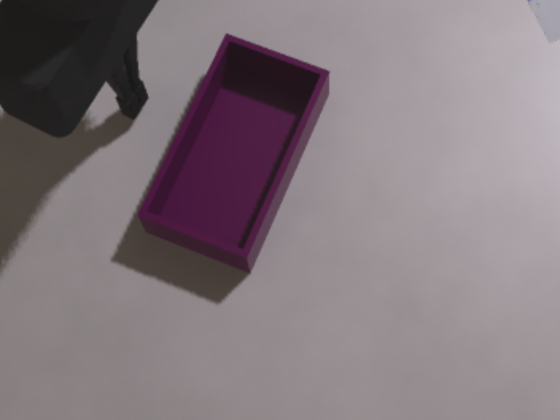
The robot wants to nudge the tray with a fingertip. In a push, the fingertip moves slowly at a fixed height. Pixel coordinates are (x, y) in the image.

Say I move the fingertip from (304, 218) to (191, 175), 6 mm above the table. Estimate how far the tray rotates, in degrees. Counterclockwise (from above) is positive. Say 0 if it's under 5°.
-38
